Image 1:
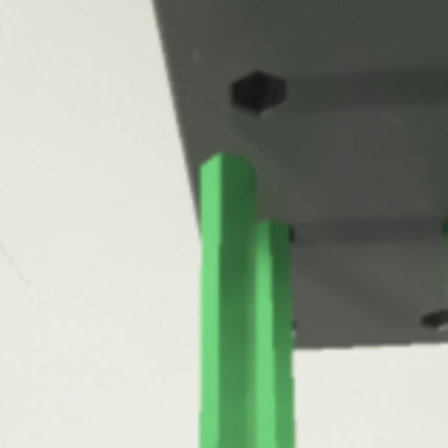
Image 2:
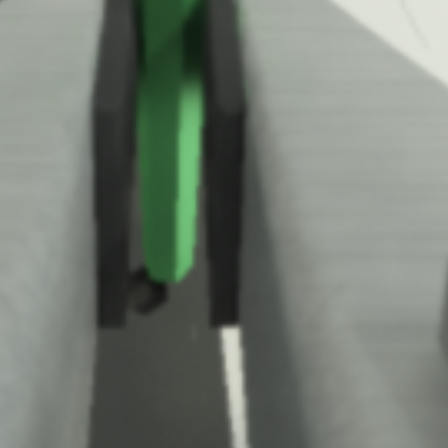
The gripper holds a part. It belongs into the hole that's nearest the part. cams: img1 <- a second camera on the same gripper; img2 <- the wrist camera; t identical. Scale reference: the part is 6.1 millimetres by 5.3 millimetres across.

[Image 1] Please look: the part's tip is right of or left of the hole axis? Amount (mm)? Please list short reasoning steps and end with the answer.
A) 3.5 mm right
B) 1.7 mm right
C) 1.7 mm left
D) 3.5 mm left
Tip at (229, 167), hole at (259, 95)
Gap along the axis ≈ 8.1 mm
Pushed straight in, it lands at (227, 98)
Its miss has a component of 31.7 px left
Scale that way ≈ 9.17 px/mm
Offset = 31.7 / 9.17 = 3.5 mm
Answer: D
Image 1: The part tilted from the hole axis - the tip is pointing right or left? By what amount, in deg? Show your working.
Tip at (229, 167)
30 mm back along its center line: (228, 432)
If it were straight, that would be at (235, 431)
The difference has a component of 8.0 px left
At about 9.62 px/mm, that's 8.0 / 9.62 = 0.8 mm
Its back end leans asin(0.8 / 30) = 2° that way, so its tip points right
Answer: Right, 2°
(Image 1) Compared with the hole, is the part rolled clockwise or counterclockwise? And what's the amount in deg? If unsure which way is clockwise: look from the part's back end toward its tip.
Counterclockwise, 15°
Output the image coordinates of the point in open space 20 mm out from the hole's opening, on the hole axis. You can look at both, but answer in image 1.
(264, 266)
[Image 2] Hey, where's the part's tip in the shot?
(168, 261)
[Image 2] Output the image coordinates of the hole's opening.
(143, 289)
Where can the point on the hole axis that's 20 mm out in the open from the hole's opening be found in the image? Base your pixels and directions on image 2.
(135, 230)
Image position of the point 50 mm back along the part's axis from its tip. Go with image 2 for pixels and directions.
(169, 54)
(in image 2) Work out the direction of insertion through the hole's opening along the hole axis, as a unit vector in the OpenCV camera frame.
[0.00, 0.50, 0.87]
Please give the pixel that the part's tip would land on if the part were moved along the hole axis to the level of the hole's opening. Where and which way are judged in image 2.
(169, 284)
